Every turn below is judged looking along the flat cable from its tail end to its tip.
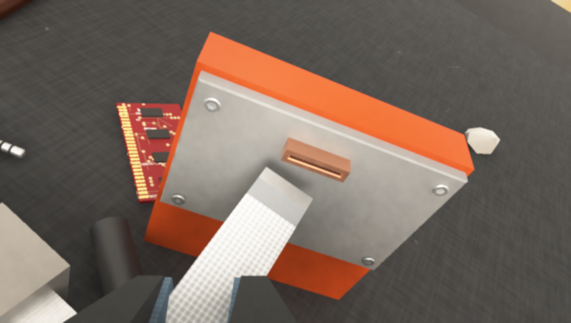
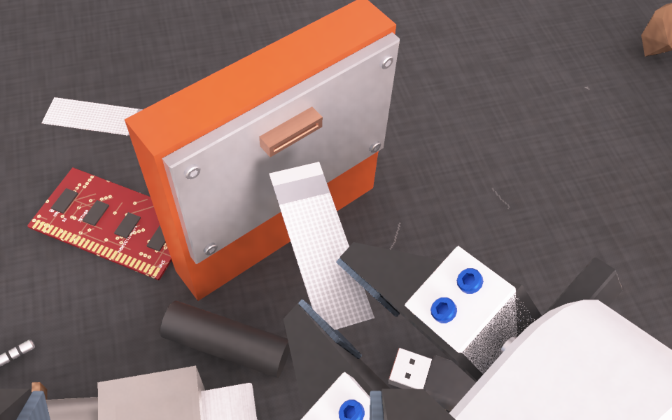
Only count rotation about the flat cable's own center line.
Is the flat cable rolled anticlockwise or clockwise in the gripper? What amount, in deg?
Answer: 22° clockwise
